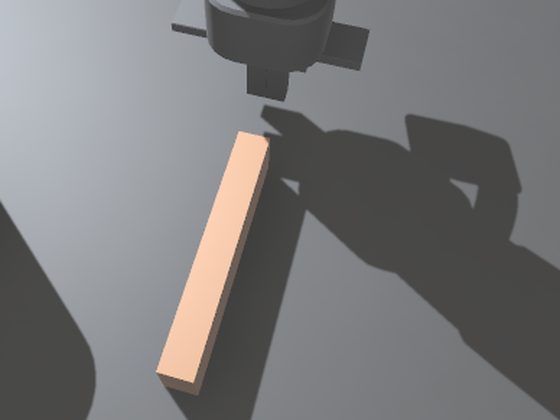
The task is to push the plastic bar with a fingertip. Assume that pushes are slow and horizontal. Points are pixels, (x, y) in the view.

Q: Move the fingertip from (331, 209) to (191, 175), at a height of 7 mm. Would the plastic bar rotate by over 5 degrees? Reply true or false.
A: true
